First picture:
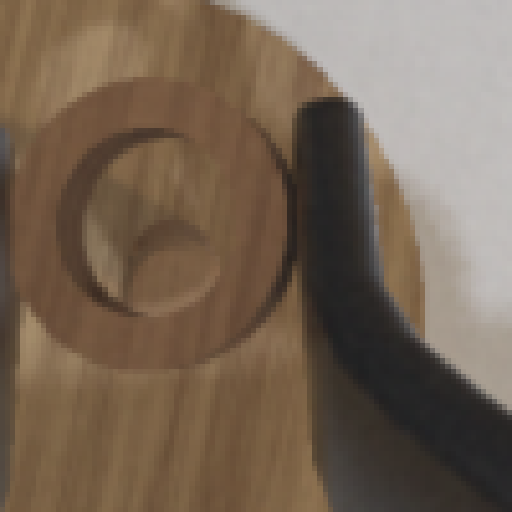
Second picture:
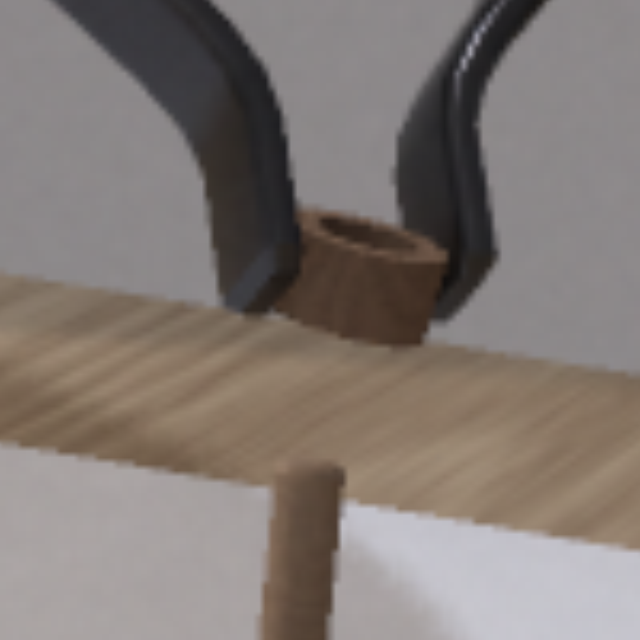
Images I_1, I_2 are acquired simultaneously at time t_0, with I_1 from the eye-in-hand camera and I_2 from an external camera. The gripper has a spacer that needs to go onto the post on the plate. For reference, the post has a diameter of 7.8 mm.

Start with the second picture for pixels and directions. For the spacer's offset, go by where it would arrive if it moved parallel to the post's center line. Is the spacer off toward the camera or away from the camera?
toward the camera
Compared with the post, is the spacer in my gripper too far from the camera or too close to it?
It's too close to the camera.
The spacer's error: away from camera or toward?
Toward the camera.
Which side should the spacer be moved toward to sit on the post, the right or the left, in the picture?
left
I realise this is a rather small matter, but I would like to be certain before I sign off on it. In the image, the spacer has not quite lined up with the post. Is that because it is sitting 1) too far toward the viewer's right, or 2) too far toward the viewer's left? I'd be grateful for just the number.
1
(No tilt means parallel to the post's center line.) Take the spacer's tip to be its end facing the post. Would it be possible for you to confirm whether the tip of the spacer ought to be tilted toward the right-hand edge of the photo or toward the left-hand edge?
It ought to be tilted toward the right-hand edge.
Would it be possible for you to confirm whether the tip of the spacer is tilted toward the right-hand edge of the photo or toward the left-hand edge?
It is tilted toward the left-hand edge.
